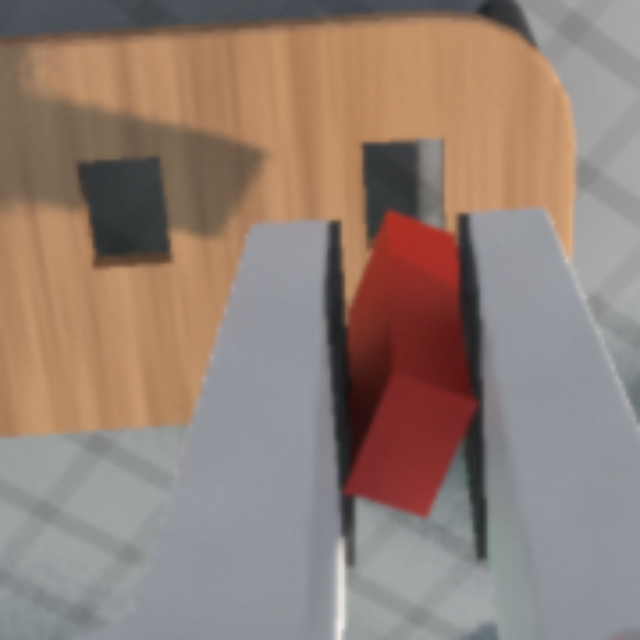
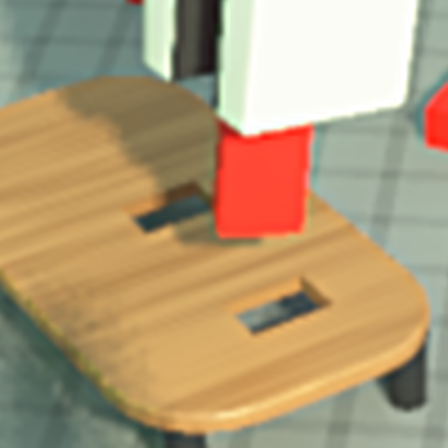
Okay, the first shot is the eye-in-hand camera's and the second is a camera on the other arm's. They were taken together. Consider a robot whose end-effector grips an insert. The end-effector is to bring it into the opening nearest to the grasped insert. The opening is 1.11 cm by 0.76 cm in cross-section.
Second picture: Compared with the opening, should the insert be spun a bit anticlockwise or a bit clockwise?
anticlockwise
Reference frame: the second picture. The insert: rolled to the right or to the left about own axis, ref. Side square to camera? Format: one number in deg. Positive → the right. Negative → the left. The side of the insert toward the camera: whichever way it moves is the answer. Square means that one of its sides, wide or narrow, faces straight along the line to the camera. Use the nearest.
10
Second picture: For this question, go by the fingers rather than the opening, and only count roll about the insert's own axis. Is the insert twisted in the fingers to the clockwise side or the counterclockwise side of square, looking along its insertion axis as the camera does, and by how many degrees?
the clockwise side, 23 degrees
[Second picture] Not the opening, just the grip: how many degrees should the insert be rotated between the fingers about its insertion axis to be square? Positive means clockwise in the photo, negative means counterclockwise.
-23°
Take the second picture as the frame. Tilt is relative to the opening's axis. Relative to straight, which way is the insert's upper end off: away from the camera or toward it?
Its upper end is off away from the camera.
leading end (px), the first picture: (401, 271)
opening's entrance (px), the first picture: (404, 194)
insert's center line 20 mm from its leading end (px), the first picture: (406, 364)
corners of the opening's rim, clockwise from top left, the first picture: (361, 143), (444, 137), (445, 244), (366, 250)
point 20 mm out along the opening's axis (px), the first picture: (424, 304)
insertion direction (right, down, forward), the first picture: [-0.07, -0.56, 0.83]
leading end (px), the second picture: (256, 222)
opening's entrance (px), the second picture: (277, 304)
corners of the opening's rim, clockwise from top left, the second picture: (221, 304), (300, 274), (334, 304), (253, 335)
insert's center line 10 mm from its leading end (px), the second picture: (262, 143)
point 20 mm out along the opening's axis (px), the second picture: (271, 160)
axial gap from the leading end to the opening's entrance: 11 mm
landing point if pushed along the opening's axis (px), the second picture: (260, 303)
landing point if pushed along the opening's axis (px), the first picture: (391, 210)
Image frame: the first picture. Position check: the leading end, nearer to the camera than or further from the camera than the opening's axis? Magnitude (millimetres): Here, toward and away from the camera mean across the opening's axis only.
1 mm further
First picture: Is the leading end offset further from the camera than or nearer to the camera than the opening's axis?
further
